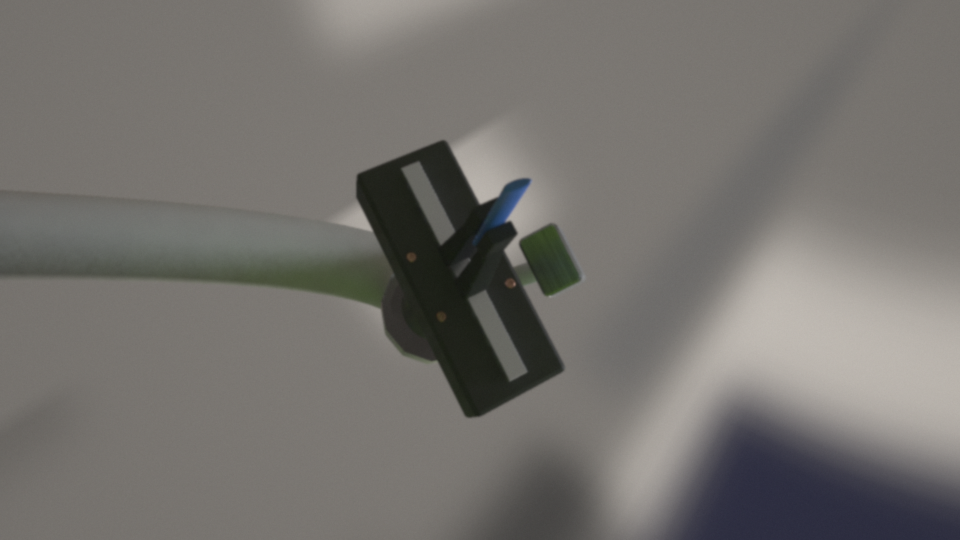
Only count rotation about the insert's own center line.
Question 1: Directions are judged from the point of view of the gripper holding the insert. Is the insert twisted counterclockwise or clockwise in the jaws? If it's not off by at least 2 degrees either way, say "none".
Counterclockwise
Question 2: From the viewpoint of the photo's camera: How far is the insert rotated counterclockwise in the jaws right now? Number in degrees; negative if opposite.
-5.7
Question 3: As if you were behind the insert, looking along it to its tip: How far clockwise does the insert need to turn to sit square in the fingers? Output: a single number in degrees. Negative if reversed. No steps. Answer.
5.7
